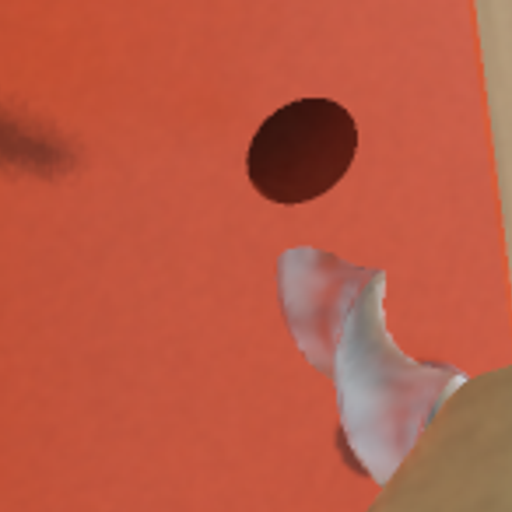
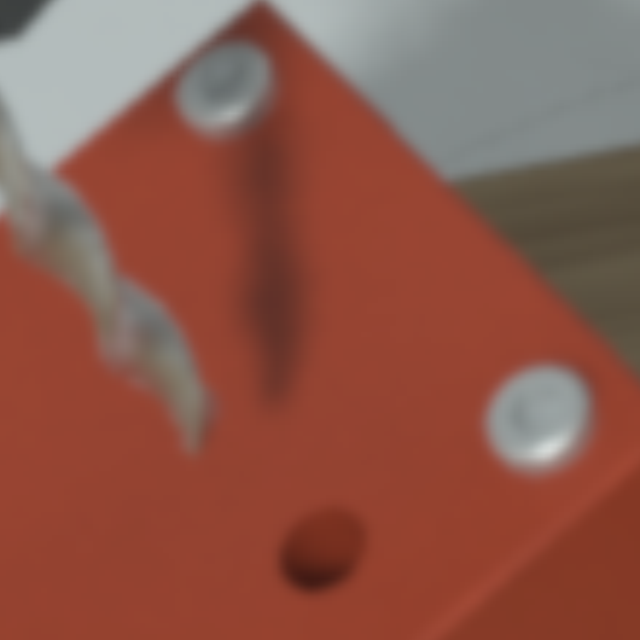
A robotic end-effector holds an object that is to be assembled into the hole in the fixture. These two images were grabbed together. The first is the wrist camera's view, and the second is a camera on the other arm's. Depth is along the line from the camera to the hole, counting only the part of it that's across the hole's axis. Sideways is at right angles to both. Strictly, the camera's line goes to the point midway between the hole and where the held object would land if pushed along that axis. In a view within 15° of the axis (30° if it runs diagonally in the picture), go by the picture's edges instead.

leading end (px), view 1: (319, 274)
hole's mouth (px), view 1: (302, 150)
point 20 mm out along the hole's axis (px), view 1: (422, 308)
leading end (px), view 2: (200, 421)
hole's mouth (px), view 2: (322, 549)
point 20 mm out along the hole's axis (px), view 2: (167, 345)
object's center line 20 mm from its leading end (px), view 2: (31, 204)
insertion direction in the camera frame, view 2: [0.37, 0.65, 0.66]
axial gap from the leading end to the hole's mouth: 12 mm
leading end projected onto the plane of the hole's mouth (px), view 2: (289, 537)
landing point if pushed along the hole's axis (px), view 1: (259, 184)
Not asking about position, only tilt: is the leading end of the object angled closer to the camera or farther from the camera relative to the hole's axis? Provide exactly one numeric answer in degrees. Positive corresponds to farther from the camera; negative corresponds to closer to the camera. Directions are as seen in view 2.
-0.6
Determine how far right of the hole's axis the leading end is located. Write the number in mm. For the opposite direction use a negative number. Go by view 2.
-1
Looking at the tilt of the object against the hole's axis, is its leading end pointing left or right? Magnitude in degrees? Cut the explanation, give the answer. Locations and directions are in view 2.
right, 0.2°
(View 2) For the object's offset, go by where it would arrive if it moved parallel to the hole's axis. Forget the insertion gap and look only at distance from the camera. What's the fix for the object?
Move it toward the camera.
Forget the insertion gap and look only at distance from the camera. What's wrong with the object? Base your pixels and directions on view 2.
Too far from the camera.
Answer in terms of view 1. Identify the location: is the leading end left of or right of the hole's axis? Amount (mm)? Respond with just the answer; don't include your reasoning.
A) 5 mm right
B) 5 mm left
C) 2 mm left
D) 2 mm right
C
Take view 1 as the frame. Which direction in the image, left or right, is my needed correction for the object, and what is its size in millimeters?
Right, 2 mm
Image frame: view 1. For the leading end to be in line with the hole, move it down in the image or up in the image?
up
